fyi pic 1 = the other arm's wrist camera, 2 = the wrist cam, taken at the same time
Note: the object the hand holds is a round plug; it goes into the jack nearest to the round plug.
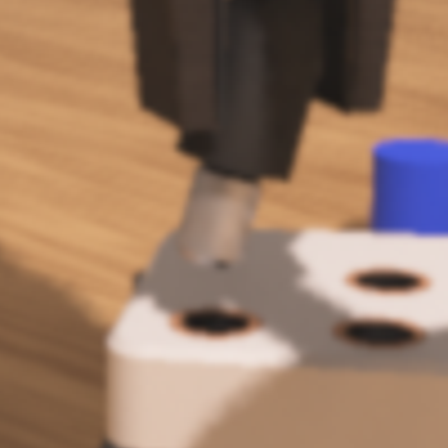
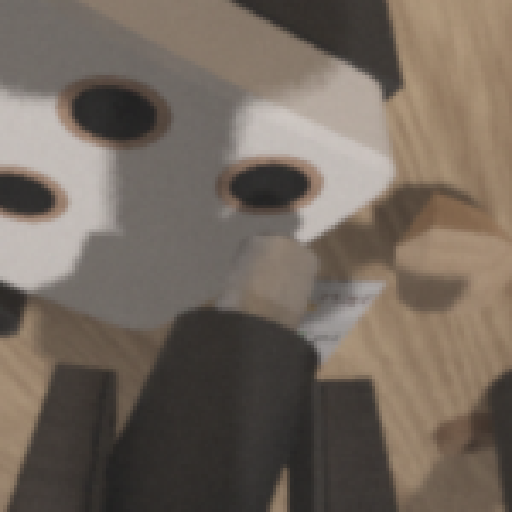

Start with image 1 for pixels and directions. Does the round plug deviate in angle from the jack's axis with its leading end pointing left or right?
left
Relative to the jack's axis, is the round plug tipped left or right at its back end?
right
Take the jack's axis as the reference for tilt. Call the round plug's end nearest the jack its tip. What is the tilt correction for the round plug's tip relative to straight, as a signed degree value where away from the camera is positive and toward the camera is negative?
+9°
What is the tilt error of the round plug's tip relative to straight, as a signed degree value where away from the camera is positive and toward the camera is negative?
-9°
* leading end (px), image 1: (205, 261)
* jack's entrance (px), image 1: (215, 323)
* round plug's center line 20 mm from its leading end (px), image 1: (243, 124)
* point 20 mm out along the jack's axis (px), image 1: (217, 186)
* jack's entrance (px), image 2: (269, 186)
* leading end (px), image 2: (282, 247)
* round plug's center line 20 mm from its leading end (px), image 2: (228, 390)
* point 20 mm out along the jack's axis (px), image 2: (270, 323)
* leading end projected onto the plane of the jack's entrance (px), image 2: (280, 188)
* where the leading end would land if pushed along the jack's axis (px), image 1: (205, 323)
